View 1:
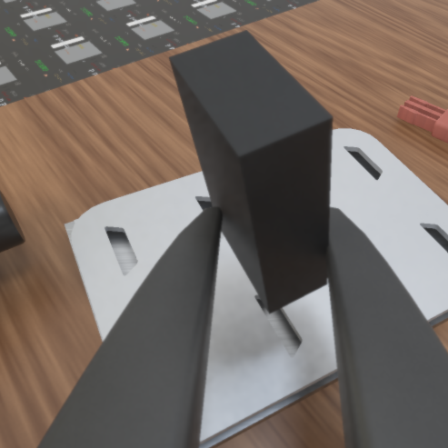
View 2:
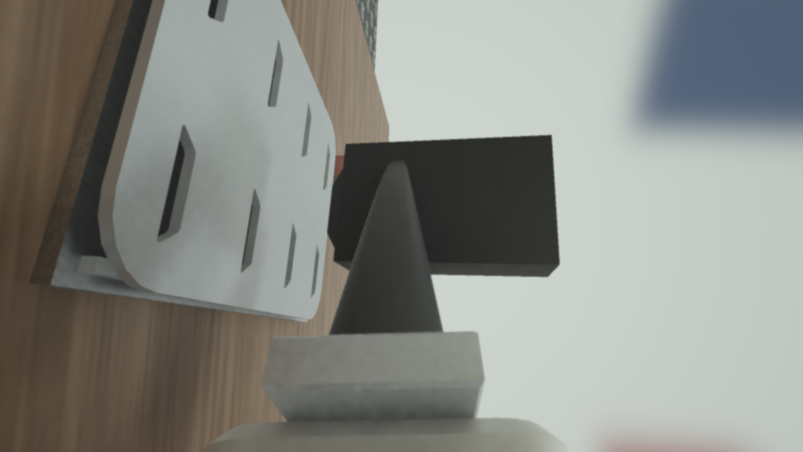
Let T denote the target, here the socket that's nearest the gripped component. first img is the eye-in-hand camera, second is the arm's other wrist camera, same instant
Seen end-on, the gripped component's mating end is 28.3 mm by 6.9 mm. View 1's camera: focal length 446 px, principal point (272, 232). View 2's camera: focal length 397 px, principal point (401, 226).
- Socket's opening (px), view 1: (280, 321)
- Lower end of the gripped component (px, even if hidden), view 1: (271, 263)
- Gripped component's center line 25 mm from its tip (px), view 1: (263, 216)
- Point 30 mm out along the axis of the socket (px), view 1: (285, 274)
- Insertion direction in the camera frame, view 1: [-0.04, 0.65, 0.76]
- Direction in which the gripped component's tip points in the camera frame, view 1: [0.08, 0.60, 0.80]
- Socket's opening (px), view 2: (251, 231)
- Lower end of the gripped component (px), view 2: (331, 210)
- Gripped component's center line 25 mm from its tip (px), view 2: (404, 209)
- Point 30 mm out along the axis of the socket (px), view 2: (340, 234)
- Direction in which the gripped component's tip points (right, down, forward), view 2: [-0.98, 0.00, 0.19]
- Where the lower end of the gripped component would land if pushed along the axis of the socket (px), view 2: (255, 207)
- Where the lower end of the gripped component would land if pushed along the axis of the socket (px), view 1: (268, 304)

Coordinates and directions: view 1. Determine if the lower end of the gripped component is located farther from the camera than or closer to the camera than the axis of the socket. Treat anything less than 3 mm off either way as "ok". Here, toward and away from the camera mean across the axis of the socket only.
Farther

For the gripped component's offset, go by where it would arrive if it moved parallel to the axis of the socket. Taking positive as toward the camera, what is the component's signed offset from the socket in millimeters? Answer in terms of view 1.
-7 mm

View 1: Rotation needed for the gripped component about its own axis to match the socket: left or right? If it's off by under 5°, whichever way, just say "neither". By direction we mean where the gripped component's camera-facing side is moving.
neither

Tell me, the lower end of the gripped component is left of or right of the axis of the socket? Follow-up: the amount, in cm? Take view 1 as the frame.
0.5 cm left

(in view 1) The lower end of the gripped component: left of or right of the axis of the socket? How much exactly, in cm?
0.5 cm left

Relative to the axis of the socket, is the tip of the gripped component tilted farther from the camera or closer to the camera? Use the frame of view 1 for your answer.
Farther

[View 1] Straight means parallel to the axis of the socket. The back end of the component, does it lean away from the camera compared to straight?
No

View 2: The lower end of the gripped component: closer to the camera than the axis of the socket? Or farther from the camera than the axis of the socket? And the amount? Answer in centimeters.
0.2 cm farther

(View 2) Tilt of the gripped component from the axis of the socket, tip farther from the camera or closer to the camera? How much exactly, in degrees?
7° farther
